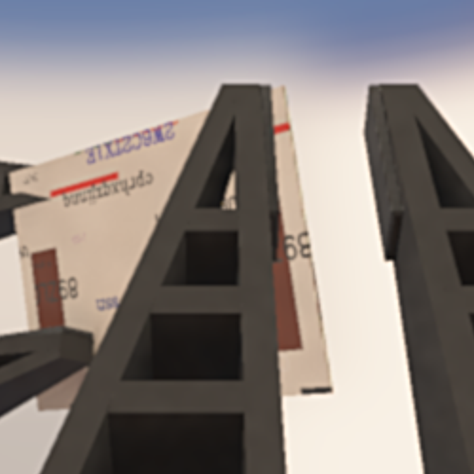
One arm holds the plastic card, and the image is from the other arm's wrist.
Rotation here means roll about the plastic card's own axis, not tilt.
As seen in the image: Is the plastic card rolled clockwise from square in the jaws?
No
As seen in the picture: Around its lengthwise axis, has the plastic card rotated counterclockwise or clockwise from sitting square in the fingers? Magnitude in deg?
17.1° counterclockwise
